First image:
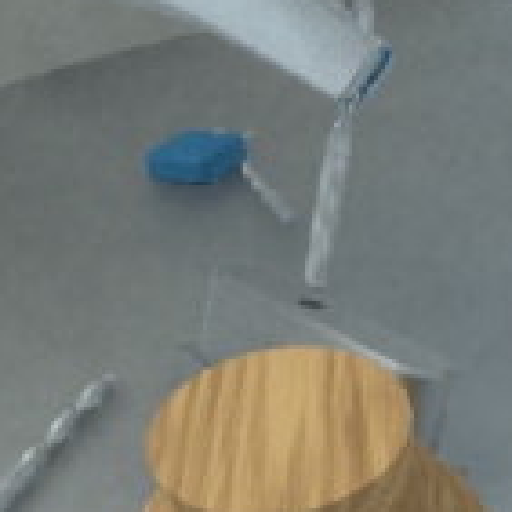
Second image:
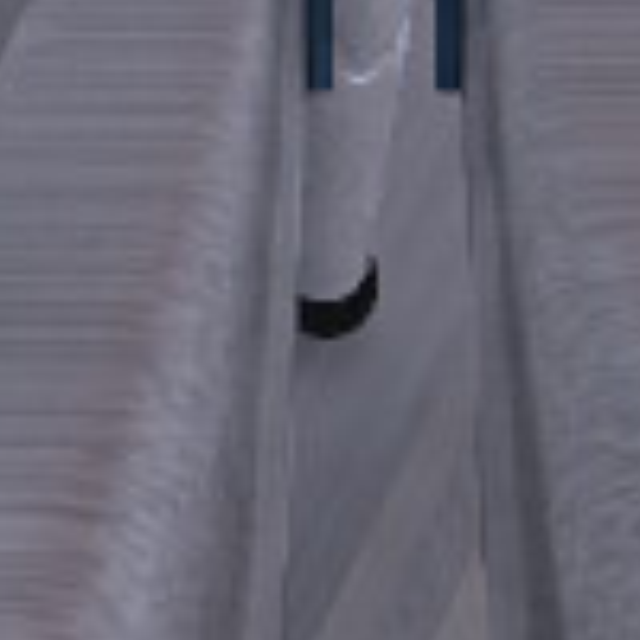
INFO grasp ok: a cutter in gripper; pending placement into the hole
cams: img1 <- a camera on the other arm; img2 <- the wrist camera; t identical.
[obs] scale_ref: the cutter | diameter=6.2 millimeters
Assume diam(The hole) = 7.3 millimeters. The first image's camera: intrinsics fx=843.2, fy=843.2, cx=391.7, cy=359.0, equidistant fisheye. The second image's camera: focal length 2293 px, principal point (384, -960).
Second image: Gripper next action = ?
Swing the cutter's back end 3° left, pivoting on its leading end. Then push it straight in.
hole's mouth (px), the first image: (312, 304)
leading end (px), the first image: (315, 285)
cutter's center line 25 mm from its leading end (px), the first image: (331, 188)
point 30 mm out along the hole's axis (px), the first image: (336, 188)
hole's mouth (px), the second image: (327, 282)
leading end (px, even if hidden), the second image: (323, 257)
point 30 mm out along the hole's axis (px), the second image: (328, 74)
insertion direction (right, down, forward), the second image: [-0.02, 0.77, 0.63]
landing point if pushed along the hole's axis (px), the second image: (323, 287)
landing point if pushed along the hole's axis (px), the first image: (311, 303)
